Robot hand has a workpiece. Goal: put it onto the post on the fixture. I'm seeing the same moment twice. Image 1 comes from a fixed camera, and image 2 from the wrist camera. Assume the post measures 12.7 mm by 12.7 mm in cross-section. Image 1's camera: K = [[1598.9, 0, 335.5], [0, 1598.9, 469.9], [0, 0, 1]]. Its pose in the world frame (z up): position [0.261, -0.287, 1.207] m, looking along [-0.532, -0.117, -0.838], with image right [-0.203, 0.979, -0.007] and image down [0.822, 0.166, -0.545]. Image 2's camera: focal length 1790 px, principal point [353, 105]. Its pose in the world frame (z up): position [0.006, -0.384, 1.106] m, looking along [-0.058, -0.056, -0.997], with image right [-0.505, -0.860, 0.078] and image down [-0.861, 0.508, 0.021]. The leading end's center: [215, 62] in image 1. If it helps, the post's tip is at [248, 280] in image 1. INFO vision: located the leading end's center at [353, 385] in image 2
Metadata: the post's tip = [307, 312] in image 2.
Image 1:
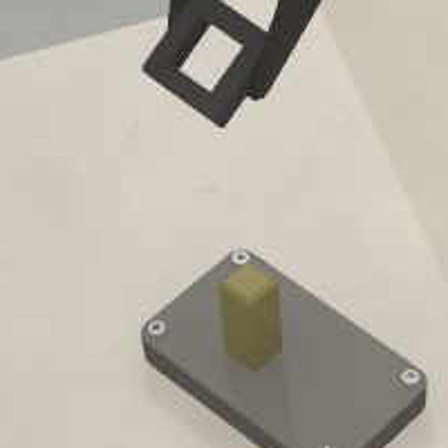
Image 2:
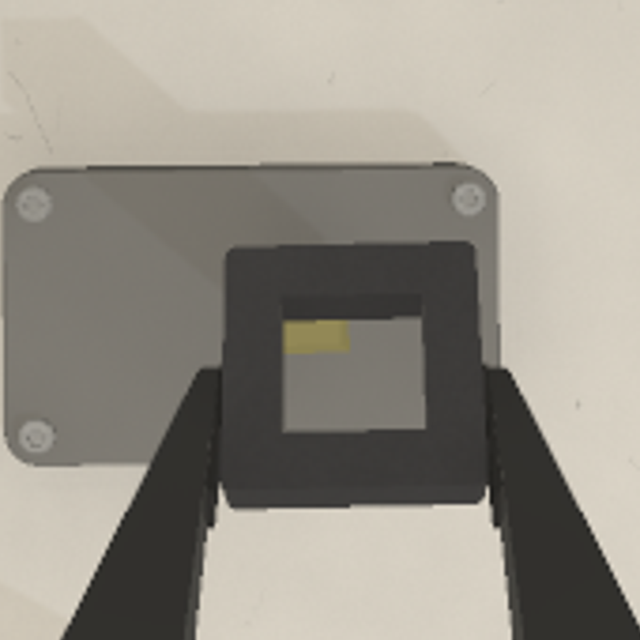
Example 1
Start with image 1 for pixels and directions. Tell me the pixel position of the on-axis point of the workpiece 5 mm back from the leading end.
[208, 55]
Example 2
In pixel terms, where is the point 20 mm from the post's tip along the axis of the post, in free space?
[244, 235]
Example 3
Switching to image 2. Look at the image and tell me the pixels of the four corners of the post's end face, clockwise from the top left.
[273, 279], [340, 278], [340, 344], [274, 345]
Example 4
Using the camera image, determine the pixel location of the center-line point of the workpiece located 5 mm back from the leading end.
[352, 366]
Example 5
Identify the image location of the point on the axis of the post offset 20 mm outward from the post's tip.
[314, 331]
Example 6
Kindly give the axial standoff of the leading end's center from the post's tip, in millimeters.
88.6 mm
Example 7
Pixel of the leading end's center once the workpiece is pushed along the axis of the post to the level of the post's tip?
[307, 279]
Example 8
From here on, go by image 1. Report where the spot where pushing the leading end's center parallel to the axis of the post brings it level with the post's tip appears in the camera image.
[236, 289]
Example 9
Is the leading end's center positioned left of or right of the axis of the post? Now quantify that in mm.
left, 3.6 mm
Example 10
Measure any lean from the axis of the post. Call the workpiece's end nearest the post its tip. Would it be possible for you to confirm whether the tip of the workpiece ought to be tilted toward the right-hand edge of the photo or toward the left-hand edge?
It ought to be tilted toward the left-hand edge.
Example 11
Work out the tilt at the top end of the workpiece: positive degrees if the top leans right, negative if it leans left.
-19°
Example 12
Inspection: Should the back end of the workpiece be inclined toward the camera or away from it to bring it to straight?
The back end should be inclined 26° away from the camera.
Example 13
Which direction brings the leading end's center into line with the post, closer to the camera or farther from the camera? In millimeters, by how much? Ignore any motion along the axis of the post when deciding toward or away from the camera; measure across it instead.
farther, 3.2 mm
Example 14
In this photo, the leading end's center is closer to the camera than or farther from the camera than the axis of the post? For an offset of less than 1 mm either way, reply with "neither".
closer
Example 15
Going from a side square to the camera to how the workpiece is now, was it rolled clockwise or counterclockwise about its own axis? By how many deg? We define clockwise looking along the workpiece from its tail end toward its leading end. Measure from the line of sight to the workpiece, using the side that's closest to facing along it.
counterclockwise, 7°
